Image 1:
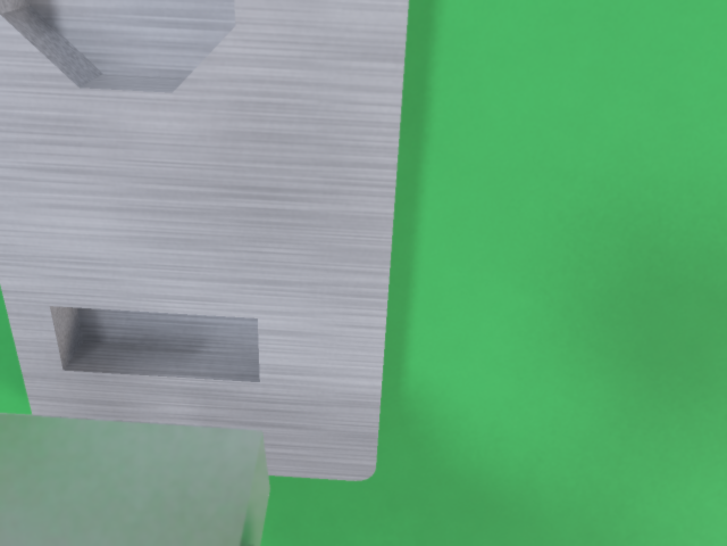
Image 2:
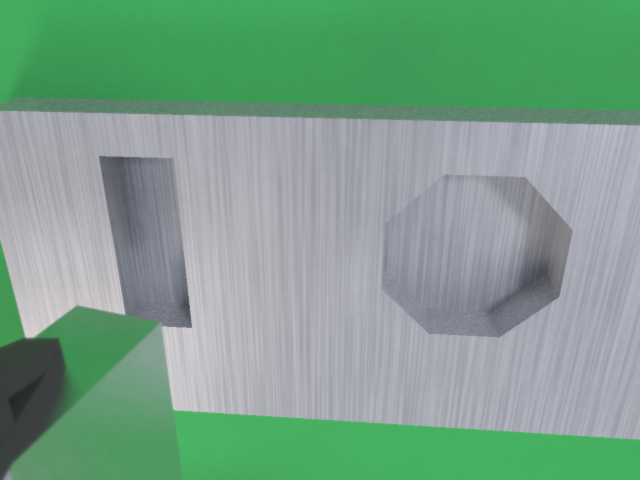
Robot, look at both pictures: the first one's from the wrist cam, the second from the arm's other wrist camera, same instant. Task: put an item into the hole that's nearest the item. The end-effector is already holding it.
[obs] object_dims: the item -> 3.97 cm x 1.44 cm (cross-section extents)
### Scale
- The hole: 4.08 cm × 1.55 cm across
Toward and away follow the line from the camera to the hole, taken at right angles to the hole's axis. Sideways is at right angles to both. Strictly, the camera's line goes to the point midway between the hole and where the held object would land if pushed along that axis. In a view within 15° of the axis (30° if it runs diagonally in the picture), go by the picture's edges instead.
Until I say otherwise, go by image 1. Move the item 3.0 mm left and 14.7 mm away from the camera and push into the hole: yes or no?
No. Tilt the item's tail end 6° left and 13° towards the camera, pivoting on its leading end. Then make that move, and push it straight in.
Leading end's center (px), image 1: (124, 448)
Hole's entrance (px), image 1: (157, 345)
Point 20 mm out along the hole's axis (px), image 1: (121, 410)
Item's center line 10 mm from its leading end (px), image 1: (99, 516)
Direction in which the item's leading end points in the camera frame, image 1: [0.06, -0.67, 0.74]
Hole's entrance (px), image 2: (148, 247)
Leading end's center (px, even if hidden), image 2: (138, 417)
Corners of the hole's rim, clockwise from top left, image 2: (98, 156), (173, 158), (192, 328), (126, 324)
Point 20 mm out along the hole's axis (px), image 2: (111, 295)
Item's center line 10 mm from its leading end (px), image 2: (98, 462)
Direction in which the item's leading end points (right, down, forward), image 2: [0.32, -0.40, 0.86]
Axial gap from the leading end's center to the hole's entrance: 41.0 mm
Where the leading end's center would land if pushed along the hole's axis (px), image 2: (205, 287)
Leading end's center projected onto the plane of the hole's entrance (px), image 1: (199, 297)
